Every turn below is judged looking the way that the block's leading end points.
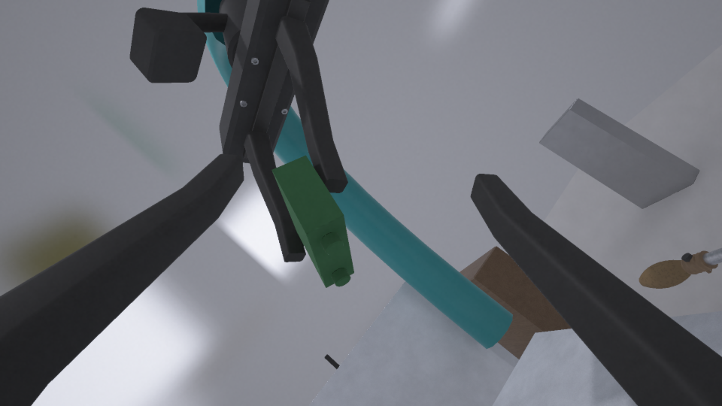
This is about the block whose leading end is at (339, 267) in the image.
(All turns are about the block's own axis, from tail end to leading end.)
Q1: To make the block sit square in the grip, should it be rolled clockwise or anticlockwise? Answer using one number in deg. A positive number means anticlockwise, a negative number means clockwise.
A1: +30
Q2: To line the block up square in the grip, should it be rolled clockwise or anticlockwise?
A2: anticlockwise
